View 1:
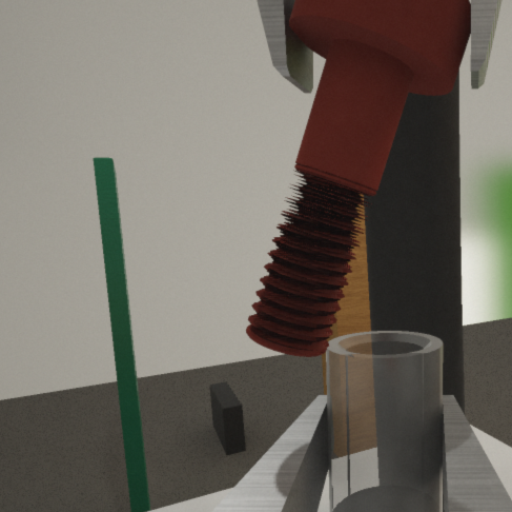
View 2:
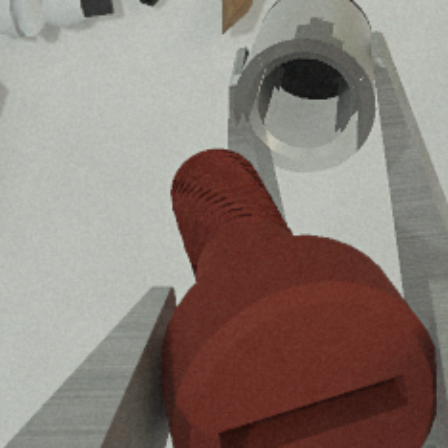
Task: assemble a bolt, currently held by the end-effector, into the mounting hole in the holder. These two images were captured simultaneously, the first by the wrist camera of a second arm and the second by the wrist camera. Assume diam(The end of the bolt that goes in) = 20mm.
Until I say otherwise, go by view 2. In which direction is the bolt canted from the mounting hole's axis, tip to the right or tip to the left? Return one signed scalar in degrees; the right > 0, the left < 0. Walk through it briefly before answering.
Tip at (214, 188)
50 mm back along its center line: (261, 296)
If it were straight, that would be at (168, 315)
The difference has a component of 85.0 px to the right
At about 5.94 px/mm, that's 85.0 / 5.94 = 14.3 mm
Its rear end leans asin(14.3 / 50) = 17° that way, so its tip points to the left
=> -17
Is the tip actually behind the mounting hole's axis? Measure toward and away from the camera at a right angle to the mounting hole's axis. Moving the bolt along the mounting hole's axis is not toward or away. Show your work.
View 2: tip at (214, 188), mounting hole at (304, 107)
View 1: tip at (286, 341), mounting hole at (384, 342)
Let g be the gap along the axis, d the offset away from view 2's camera, and s the offset to the right in view 2
s ≈ -14.1 mm
In view 2 it looks 21.2 mm out along the axis: 0.34 g + 0.93 d + 0.1 s = 21.2
In view 1 it looks 0.8 mm out along the axis: 0.97 g - 0.2 d - 0.11 s = 0.8
Solving: g = 3.9 mm, d = 22.9 mm
=> Yes
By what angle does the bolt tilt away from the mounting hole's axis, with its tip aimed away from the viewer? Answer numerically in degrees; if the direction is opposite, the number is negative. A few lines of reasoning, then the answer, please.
Tip at (214, 188)
50 mm back along its center line: (261, 296)
If it were straight, that would be at (168, 315)
The difference has a component of 34.1 px toward the viewer
At about 5.18 px/mm, that's 34.1 / 5.18 = 6.6 mm
Its rear end leans asin(6.6 / 50) = 8° that way, so its tip points away from the viewer
=> 8
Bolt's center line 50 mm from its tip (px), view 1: (349, 137)
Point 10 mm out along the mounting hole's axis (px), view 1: (384, 306)
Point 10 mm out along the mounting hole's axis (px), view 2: (301, 123)
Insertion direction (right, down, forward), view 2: [0.01, -0.29, 0.96]
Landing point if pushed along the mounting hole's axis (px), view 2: (217, 181)
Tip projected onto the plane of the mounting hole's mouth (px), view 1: (287, 357)
